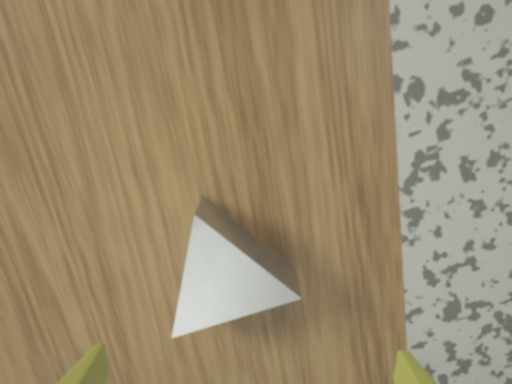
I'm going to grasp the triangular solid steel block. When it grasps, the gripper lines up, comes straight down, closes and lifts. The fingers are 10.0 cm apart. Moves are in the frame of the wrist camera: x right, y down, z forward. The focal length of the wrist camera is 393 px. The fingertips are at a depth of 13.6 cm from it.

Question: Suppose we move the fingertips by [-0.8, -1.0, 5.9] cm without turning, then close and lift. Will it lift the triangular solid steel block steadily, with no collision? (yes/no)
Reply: yes
